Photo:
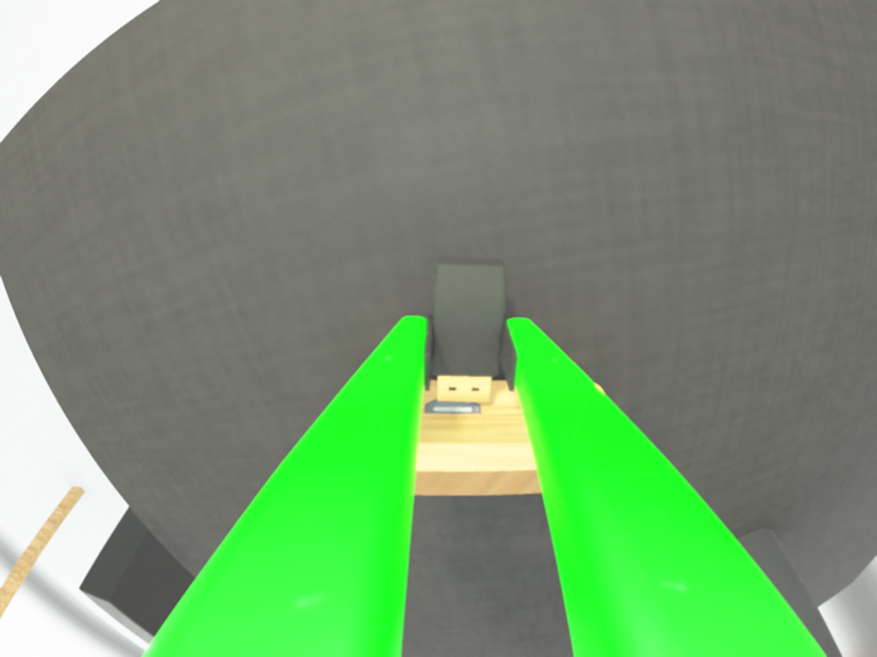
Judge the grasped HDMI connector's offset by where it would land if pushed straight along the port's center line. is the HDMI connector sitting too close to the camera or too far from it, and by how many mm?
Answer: too close to the camera, 4.0 mm
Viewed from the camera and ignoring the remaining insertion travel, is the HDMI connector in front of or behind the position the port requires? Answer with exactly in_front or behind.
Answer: in_front
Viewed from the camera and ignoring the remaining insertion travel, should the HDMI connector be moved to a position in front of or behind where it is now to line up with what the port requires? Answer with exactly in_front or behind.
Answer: behind
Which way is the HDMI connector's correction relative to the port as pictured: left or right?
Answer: Left
